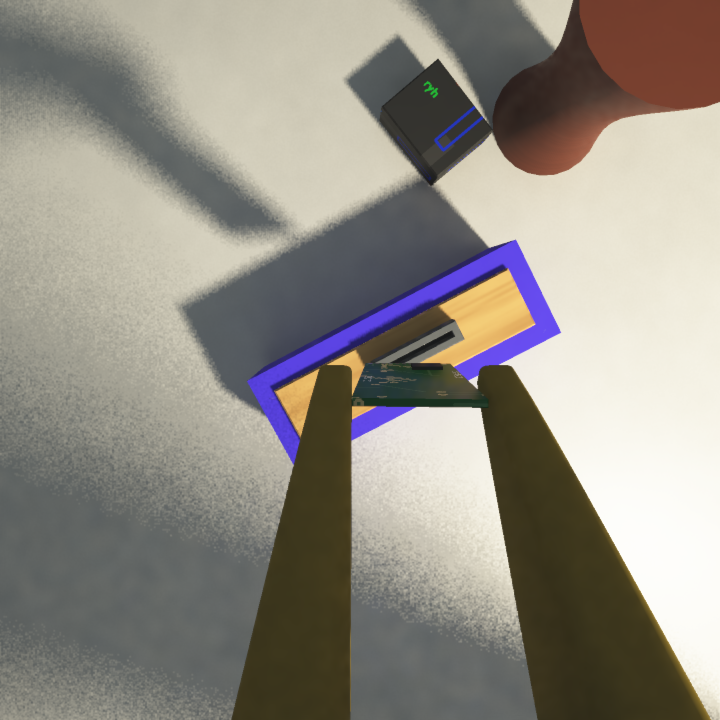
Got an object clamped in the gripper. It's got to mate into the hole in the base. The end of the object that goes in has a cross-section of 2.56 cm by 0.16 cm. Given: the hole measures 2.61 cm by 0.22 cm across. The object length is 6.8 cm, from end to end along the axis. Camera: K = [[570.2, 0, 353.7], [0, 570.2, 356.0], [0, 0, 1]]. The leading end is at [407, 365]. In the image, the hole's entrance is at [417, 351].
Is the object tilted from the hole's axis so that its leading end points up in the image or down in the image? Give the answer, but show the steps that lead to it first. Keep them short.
Leading end at [407, 365]
50 mm back along its center line: [415, 389]
If it were straight, that would be at [429, 395]
The difference has a component of 6.3 px up in the image
At about 4.52 px/mm, that's 6.3 / 4.52 = 1.4 mm
Its tail end leans asin(1.4 / 50) = 2° that way, so its leading end points down in the image
=> Down
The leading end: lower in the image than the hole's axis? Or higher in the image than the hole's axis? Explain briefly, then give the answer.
Leading end at [407, 365], hole at [417, 351]
Gap along the axis ≈ 14.4 mm
Pushed straight in, it lands at [403, 359]
Its miss has a component of 8.2 px down in the image
Scale that way ≈ 3.01 px/mm
Offset = 8.2 / 3.01 = 2.7 mm
=> Lower
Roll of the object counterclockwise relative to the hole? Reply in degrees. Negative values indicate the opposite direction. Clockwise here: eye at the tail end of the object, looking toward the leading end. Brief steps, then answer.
Across its leading end, its midline runs from [365, 365] to [449, 365]
Matched to the hole, that would run from [370, 384] to [445, 346]
So it's rolled about 28° clockwise
=> -28
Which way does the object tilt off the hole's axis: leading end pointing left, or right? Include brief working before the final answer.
Leading end at [407, 365]
50 mm back along its center line: [415, 389]
If it were straight, that would be at [429, 395]
The difference has a component of 14.1 px left
At about 4.58 px/mm, that's 14.1 / 4.58 = 3.1 mm
Its tail end leans asin(3.1 / 50) = 4° that way, so its leading end points right
=> Right
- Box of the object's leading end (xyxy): [365, 362, 449, 368]
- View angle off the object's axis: 6 degrees
